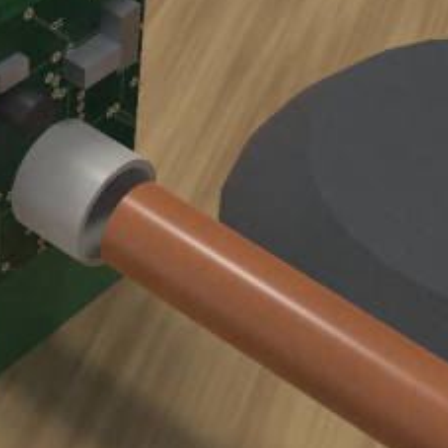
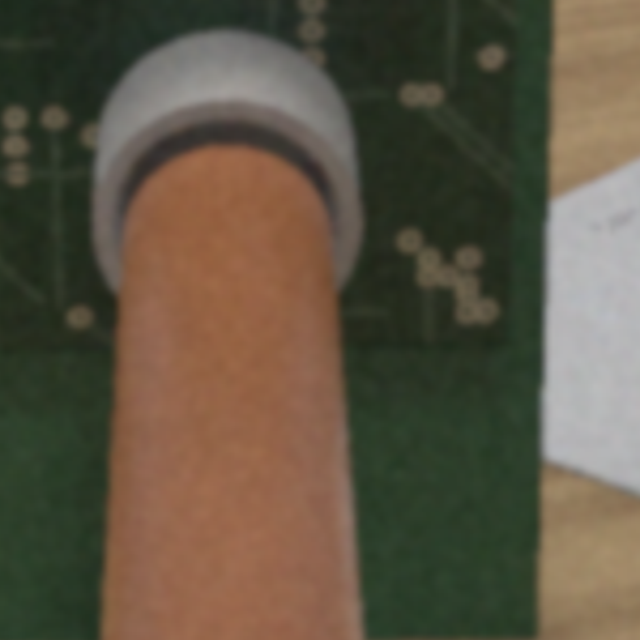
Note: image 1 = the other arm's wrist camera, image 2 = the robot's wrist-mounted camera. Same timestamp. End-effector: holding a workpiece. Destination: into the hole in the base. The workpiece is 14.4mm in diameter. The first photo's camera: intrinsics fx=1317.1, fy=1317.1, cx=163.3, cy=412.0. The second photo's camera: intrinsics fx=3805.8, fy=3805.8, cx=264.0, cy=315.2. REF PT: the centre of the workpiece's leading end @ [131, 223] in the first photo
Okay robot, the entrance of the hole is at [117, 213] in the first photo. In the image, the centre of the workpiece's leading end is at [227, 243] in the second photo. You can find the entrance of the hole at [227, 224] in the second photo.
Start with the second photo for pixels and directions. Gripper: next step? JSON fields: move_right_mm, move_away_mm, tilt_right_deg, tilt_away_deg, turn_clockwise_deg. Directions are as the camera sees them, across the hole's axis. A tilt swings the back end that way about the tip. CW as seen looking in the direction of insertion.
{"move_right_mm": 0.0, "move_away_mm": -0.2, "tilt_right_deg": 0, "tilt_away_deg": 0, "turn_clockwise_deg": 0}
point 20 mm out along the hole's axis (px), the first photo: [219, 278]
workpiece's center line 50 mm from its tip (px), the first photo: [404, 397]
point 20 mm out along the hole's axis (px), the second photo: [229, 346]
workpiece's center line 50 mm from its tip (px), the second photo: [231, 594]
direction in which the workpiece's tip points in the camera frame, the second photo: [-0.01, -0.41, 0.91]
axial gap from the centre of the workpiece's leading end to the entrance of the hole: 3 mm
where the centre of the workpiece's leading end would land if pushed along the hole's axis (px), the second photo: [227, 227]
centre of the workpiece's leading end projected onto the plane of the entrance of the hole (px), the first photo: [117, 214]
